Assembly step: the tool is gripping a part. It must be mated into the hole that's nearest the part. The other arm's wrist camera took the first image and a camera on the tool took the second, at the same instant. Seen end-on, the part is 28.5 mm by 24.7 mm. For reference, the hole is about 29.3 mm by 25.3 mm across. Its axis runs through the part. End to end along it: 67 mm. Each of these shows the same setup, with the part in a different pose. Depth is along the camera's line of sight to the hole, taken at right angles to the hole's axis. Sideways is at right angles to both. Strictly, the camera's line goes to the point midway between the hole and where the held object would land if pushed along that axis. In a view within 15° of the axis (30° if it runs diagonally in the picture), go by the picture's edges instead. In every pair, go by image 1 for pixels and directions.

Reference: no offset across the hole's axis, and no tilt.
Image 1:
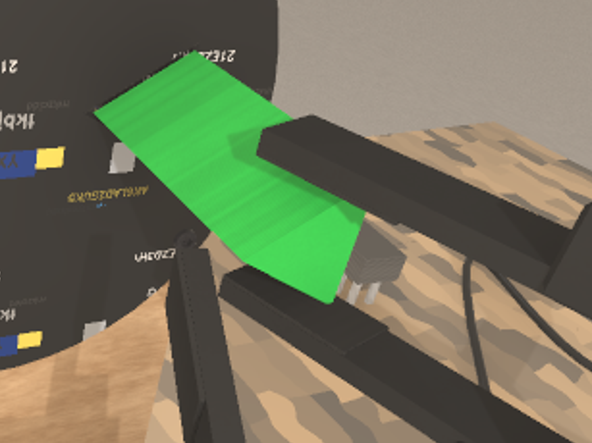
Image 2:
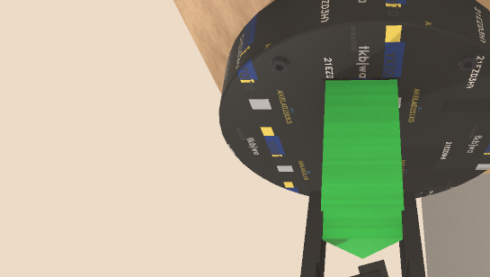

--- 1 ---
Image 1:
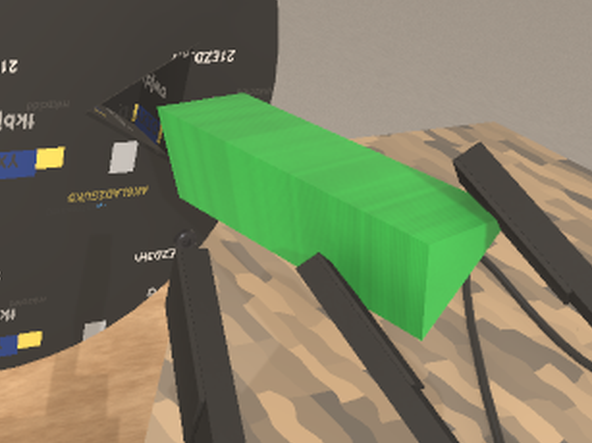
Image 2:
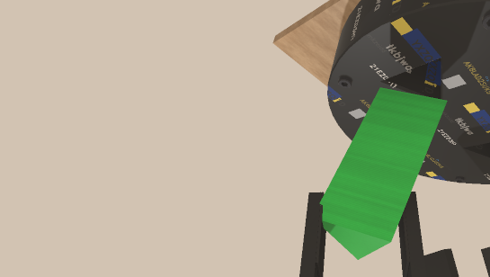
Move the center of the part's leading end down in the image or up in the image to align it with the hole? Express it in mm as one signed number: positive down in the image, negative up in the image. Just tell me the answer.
1.7

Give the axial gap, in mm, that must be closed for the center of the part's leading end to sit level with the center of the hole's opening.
15.3 mm

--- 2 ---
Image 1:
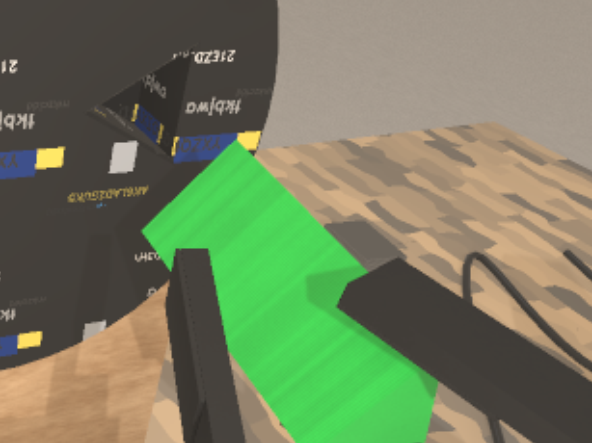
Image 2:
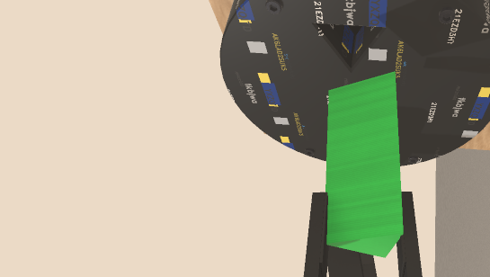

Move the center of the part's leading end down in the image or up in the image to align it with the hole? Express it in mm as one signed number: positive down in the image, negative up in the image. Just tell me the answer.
-7.8

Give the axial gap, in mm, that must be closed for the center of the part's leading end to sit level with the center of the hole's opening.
28.7 mm

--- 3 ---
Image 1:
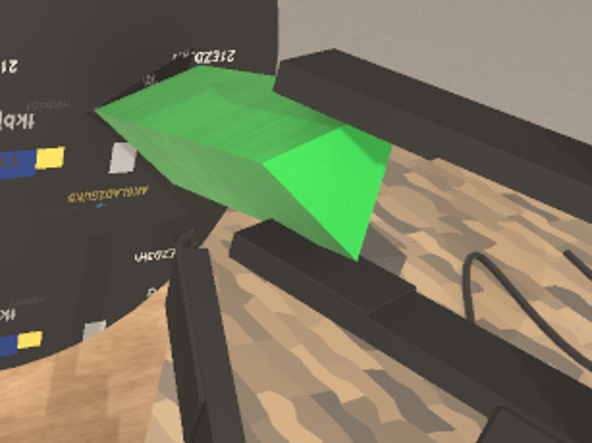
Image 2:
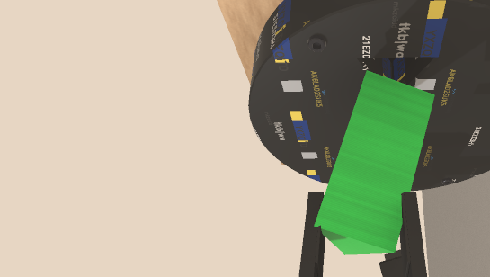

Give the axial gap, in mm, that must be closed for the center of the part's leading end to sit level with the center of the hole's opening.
7.6 mm

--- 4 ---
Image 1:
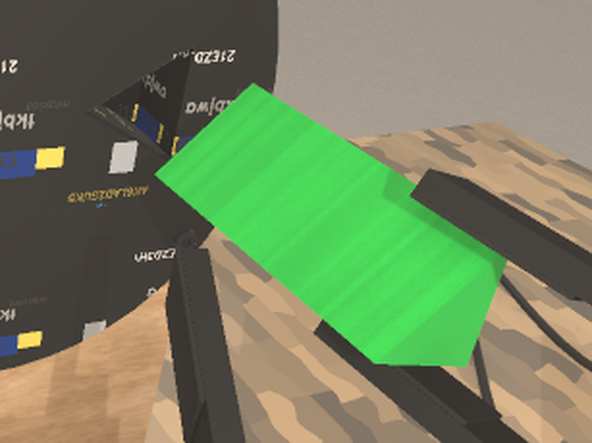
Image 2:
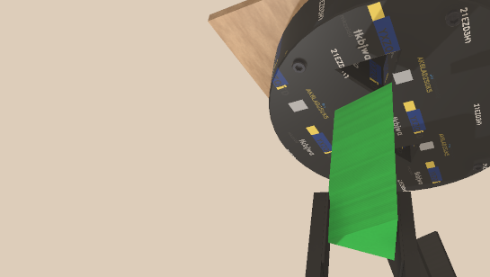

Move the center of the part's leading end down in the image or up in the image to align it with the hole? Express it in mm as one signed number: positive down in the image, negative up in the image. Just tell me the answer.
2.0

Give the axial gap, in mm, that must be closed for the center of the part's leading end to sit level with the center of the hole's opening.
24.9 mm
